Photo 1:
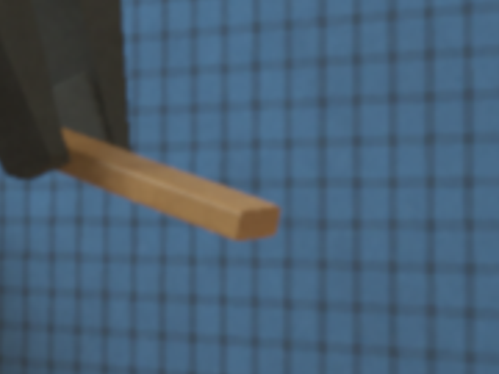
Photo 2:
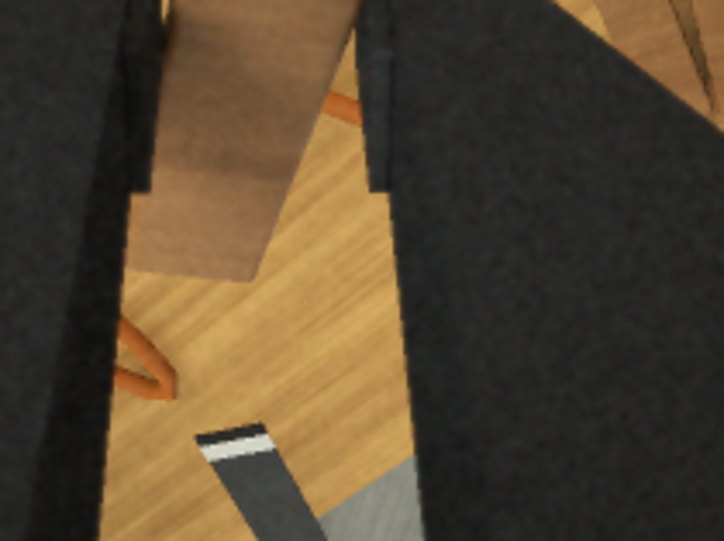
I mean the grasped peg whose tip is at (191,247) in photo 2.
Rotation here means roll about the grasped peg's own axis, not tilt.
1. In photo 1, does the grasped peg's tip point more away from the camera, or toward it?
Toward

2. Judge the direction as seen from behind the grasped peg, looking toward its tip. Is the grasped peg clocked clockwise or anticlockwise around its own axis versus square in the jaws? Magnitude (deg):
Clockwise, 4°
